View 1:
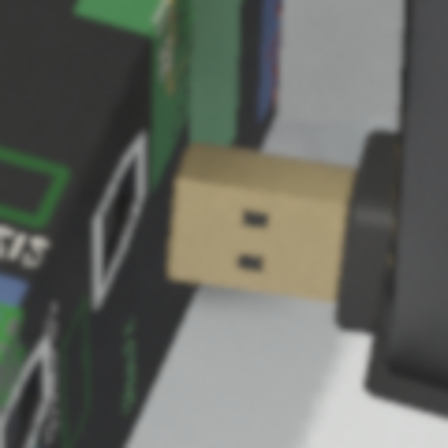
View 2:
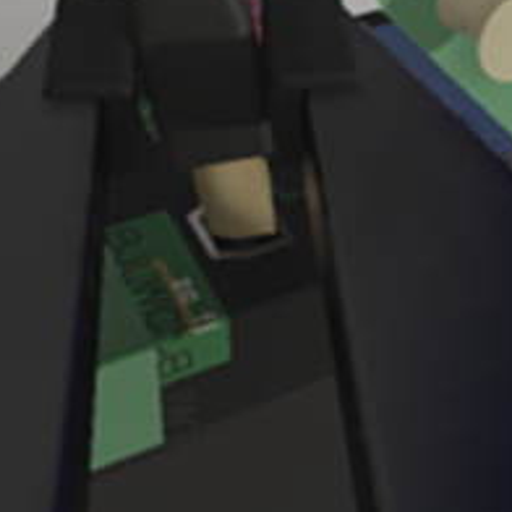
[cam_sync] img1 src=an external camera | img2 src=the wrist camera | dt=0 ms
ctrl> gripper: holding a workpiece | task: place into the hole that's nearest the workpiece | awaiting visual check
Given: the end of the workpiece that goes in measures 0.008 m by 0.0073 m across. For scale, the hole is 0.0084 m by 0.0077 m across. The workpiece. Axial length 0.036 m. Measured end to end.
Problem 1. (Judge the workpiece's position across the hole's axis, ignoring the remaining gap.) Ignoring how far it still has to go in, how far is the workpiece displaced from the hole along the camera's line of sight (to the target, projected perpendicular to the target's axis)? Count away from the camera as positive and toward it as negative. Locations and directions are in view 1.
-2 mm
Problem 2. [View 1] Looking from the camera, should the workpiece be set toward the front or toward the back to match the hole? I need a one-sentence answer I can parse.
It should be set toward the back.
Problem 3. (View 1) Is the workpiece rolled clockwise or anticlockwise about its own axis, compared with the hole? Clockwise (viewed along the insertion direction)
clockwise
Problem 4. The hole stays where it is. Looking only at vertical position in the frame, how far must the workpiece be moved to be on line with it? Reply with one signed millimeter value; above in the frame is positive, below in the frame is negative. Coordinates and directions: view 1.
-2 mm
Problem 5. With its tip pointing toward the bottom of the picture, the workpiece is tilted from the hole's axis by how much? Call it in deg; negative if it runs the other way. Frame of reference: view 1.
7.7
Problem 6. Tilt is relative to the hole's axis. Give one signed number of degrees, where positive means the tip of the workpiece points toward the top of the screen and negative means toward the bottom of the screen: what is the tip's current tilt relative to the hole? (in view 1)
-7.7
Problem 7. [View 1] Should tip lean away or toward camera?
away
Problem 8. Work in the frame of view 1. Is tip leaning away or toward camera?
toward
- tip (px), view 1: (180, 201)
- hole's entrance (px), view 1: (119, 214)
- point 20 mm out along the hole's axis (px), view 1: (389, 294)
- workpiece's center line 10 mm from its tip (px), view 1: (321, 223)
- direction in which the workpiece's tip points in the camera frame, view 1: [-0.98, -0.16, 0.09]
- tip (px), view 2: (240, 211)
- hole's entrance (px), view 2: (238, 224)
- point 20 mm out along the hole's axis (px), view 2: (232, 80)
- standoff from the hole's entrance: 4 mm
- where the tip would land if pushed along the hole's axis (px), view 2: (241, 240)
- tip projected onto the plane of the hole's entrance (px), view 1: (122, 184)
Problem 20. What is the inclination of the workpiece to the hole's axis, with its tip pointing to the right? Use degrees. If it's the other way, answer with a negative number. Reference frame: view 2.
8.9
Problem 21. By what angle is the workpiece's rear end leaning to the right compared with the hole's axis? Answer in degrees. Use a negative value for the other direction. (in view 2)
-8.9
